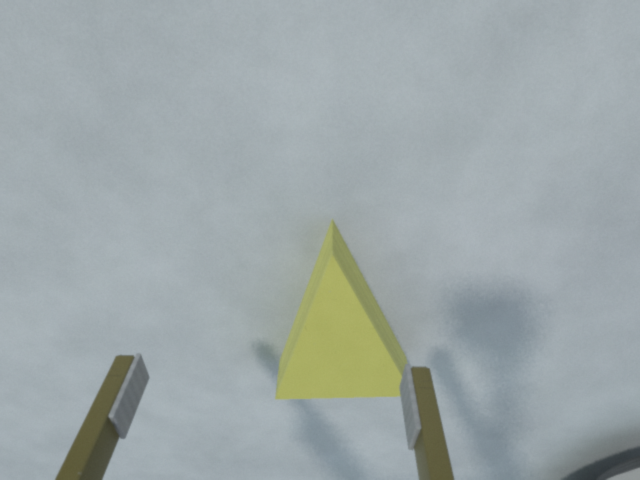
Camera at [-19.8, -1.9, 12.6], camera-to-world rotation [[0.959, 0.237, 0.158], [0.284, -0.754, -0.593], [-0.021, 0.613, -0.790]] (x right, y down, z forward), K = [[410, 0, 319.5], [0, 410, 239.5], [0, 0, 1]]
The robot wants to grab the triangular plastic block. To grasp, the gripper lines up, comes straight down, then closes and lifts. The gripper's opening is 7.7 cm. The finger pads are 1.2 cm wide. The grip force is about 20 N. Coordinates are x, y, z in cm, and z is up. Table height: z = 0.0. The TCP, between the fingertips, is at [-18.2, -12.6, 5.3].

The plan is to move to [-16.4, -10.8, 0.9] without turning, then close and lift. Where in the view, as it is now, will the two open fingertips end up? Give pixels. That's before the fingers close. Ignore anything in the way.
[240, 243] and [450, 252]

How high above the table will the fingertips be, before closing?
0.9 cm

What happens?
It's held firmly, and lifts cleanly.
